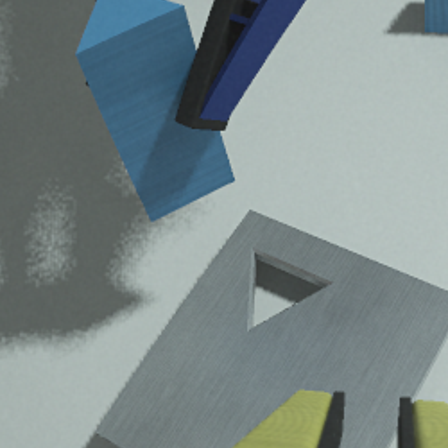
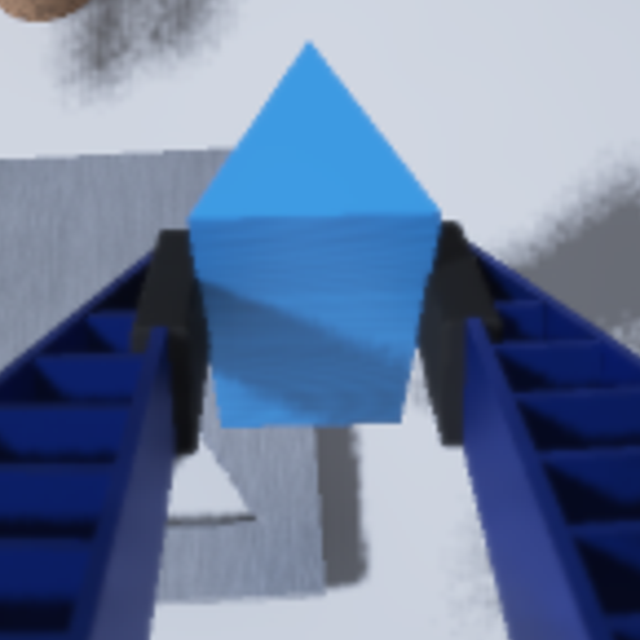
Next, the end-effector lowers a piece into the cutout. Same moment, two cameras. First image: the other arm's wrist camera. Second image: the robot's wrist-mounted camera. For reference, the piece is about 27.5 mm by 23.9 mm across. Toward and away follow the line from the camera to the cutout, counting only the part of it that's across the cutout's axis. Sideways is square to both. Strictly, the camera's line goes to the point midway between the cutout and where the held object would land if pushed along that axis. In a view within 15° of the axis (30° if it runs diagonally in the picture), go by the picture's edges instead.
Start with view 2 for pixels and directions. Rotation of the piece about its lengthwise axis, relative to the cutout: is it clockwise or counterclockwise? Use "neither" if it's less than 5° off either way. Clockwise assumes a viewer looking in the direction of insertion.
neither
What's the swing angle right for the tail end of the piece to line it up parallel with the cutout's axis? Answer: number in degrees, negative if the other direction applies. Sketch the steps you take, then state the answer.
Tip at (309, 378)
50 mm back along its center line: (312, 220)
If it were straight, that would be at (312, 220)
The difference has a component of 0.0 px right
At about 8.25 px/mm, that's 0.0 / 8.25 = 0.0 mm
Its tail end leans asin(0.0 / 50) = 0° that way
Final answer: 0
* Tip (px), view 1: (183, 183)
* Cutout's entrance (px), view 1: (277, 286)
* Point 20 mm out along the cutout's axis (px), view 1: (266, 252)
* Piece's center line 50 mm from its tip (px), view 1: (137, 59)
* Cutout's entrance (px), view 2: (176, 479)
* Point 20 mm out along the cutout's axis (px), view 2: (166, 443)
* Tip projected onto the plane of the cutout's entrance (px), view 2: (308, 465)
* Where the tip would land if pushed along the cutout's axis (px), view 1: (215, 262)
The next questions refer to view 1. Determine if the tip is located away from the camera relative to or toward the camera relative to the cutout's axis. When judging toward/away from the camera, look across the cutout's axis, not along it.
Away
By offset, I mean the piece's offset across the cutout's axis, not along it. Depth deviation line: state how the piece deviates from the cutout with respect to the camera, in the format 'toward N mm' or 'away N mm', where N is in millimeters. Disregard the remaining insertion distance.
away 17.8 mm
